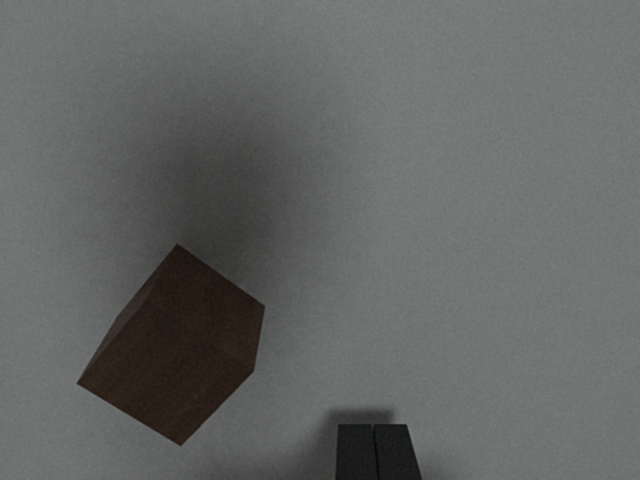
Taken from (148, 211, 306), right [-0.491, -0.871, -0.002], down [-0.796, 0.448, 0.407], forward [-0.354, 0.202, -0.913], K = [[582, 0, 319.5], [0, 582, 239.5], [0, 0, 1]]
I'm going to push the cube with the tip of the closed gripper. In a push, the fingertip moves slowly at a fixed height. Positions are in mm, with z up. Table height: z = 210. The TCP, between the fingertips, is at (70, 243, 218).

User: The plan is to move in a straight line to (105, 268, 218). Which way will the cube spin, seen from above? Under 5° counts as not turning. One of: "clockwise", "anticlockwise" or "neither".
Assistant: clockwise
